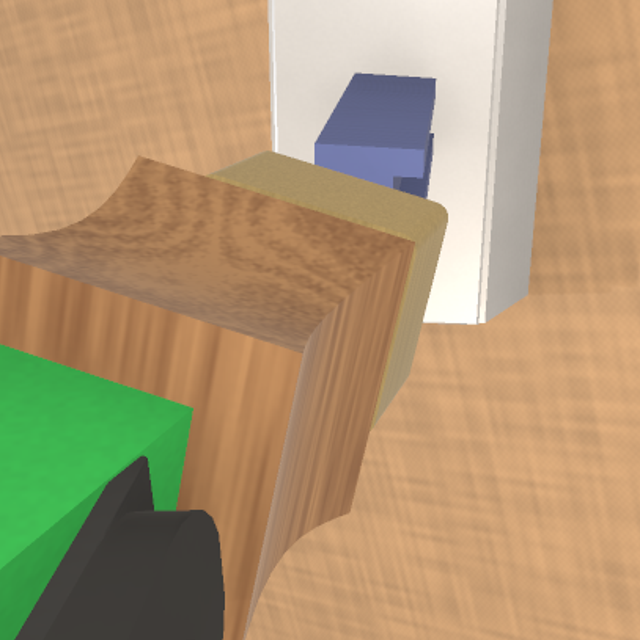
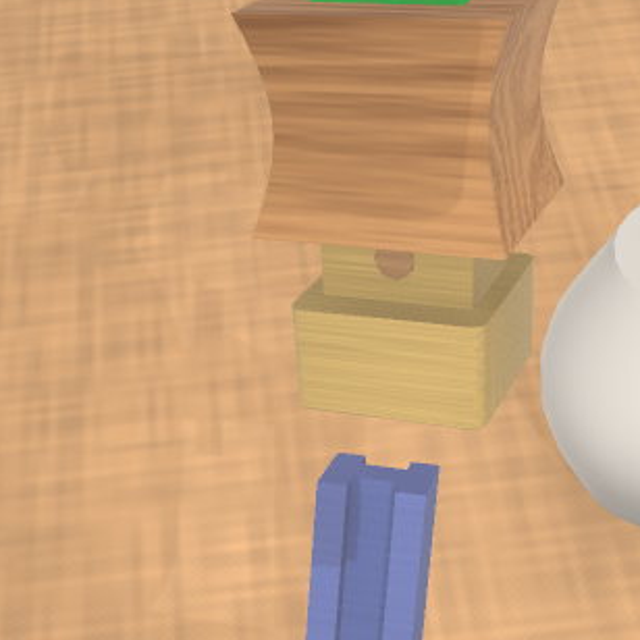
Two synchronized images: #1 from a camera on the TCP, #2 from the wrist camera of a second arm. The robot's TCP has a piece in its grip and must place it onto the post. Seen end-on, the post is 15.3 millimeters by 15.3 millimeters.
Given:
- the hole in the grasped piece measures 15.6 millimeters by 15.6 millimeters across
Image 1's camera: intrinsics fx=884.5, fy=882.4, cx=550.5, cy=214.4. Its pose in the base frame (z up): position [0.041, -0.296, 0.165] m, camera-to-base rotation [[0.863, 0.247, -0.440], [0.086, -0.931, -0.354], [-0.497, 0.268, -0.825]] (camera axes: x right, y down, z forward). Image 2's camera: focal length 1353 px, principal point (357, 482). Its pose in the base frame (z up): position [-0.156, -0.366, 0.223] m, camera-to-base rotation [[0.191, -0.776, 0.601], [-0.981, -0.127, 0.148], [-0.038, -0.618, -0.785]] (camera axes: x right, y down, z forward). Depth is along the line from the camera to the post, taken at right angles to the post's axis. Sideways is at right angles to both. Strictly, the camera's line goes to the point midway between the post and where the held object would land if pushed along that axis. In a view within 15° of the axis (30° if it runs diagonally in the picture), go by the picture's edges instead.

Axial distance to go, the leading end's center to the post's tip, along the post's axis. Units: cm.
1.5 cm
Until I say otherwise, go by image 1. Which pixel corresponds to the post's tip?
(368, 197)
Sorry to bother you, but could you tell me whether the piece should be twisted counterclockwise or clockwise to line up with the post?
Counterclockwise
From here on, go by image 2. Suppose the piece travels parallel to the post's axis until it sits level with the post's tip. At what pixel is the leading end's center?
(409, 482)
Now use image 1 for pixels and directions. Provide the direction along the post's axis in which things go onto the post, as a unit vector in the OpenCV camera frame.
[-0.08, -0.36, 0.93]
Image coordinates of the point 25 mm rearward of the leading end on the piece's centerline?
(243, 345)
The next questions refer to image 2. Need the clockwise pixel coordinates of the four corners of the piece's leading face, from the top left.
(363, 330), (535, 349), (483, 432), (295, 408)
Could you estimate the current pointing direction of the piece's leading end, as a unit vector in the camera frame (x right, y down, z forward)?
[0.05, 0.86, 0.50]
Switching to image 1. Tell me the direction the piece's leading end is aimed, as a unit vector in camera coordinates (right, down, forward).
[0.14, -0.26, 0.96]
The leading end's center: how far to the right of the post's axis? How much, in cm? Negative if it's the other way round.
-0.1
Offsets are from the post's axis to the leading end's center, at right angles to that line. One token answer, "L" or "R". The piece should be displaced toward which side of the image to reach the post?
R
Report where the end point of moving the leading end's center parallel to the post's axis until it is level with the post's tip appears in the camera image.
(349, 225)
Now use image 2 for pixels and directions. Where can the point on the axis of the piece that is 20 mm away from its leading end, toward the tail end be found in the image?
(414, 238)
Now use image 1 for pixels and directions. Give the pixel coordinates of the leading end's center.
(334, 268)
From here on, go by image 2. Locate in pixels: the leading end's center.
(419, 377)
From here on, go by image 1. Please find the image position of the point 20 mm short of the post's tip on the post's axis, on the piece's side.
(351, 252)
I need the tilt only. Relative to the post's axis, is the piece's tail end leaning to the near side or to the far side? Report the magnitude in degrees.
1° to the near side
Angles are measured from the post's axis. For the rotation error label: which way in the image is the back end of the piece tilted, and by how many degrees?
Left, 14°
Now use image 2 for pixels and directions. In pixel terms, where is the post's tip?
(380, 473)
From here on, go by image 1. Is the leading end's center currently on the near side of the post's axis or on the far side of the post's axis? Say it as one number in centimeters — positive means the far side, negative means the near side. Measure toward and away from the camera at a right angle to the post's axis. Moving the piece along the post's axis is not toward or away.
+0.5
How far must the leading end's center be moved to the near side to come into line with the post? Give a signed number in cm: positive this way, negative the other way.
+0.5
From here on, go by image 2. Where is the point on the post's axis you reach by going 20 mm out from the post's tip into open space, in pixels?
(392, 335)
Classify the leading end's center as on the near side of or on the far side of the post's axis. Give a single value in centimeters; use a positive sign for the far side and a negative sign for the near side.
-0.3
